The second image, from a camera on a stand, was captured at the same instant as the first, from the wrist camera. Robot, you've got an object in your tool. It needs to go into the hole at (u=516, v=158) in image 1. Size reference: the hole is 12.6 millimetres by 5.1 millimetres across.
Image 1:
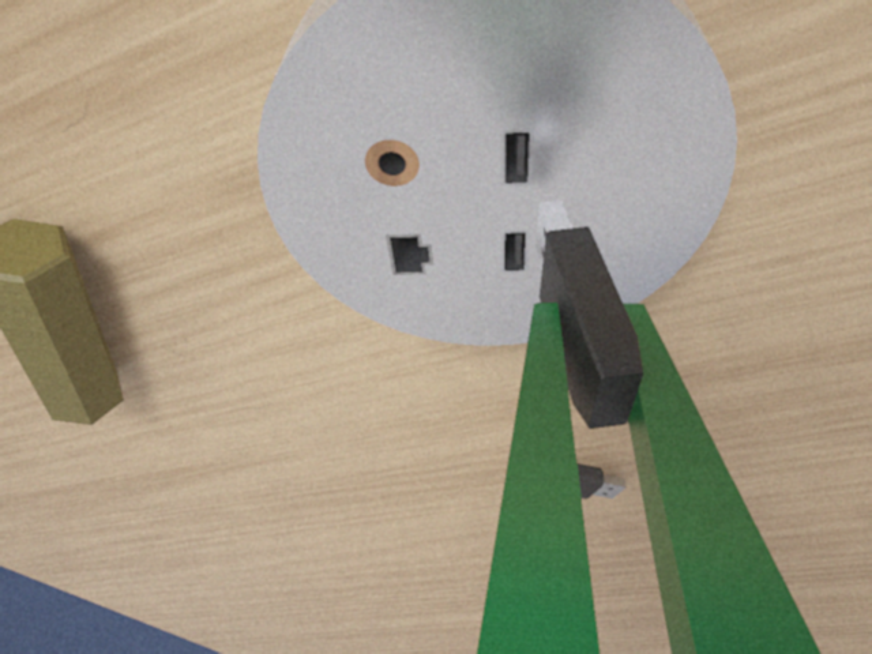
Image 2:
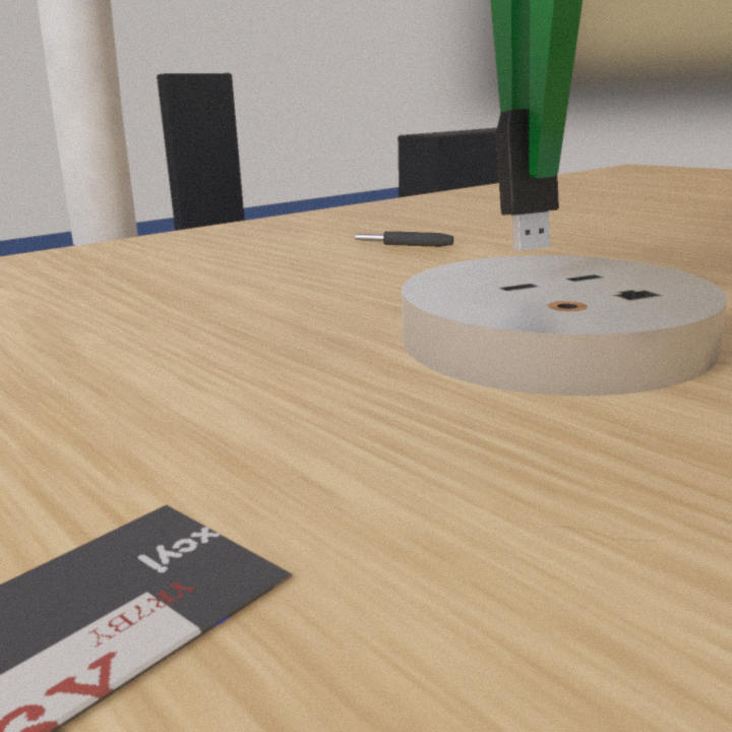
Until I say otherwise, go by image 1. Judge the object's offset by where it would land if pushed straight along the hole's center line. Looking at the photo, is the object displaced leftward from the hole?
No

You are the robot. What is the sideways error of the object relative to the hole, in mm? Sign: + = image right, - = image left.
+5.2 mm

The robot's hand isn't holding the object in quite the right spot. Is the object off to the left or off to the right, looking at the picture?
It's off to the right.

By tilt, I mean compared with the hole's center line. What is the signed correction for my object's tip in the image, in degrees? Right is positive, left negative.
9°

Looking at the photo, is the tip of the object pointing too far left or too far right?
It's pointing too far left.

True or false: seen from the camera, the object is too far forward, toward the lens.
False
